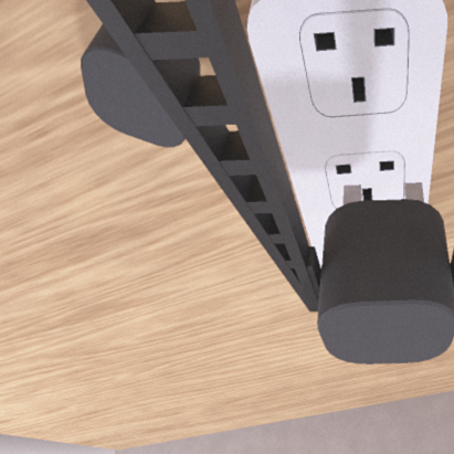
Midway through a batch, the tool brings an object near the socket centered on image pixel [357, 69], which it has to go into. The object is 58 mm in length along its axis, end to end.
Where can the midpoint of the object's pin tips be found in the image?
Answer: (383, 208)
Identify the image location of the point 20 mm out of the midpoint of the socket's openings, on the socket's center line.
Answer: (359, 97)
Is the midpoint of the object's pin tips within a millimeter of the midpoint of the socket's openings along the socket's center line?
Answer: No
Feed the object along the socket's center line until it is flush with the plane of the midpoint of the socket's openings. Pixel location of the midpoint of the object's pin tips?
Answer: (374, 130)
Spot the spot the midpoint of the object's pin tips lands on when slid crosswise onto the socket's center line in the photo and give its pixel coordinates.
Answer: (364, 149)
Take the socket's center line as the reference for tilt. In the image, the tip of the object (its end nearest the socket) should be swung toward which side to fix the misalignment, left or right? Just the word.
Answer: left
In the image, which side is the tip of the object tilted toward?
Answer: Right
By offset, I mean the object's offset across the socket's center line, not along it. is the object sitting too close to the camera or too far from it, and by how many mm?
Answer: too far from the camera, 25 mm
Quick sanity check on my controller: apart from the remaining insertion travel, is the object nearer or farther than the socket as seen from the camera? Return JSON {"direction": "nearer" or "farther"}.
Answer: {"direction": "farther"}
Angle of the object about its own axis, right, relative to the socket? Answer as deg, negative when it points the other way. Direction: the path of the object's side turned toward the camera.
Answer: 0.0
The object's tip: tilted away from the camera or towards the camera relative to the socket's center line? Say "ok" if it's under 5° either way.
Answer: ok
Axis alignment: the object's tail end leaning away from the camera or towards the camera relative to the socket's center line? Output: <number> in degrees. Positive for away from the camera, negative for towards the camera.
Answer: -0.7
